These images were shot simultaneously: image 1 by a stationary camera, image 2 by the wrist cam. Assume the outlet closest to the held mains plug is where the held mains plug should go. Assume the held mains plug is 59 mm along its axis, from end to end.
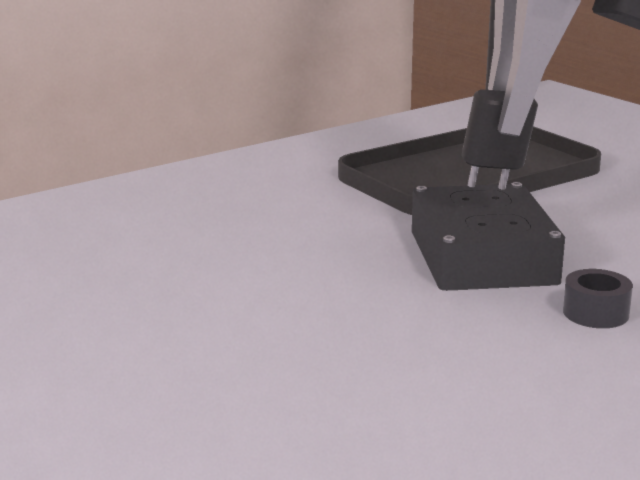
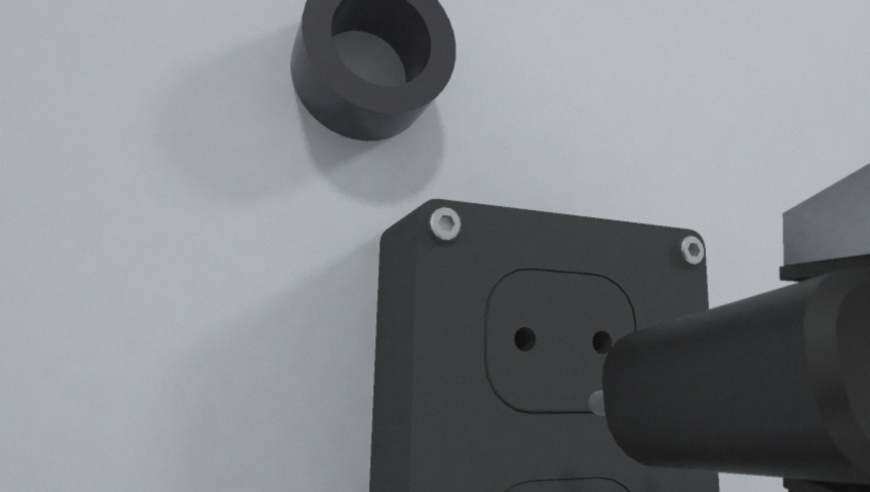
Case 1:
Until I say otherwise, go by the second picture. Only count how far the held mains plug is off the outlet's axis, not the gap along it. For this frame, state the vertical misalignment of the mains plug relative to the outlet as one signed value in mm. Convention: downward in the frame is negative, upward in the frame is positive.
-12 mm
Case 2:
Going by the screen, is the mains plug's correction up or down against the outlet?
The correction is up on the screen.
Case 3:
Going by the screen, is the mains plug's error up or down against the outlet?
The error is down on the screen.
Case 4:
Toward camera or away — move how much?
5 mm toward the camera.
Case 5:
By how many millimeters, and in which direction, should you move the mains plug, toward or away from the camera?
5 mm toward the camera
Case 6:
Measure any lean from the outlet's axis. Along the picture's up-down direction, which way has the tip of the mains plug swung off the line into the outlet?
Downward
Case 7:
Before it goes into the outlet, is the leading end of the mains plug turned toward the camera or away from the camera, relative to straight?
away
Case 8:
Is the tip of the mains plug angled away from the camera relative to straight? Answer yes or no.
yes
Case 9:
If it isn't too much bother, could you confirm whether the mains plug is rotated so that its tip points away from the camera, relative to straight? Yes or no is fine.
Yes
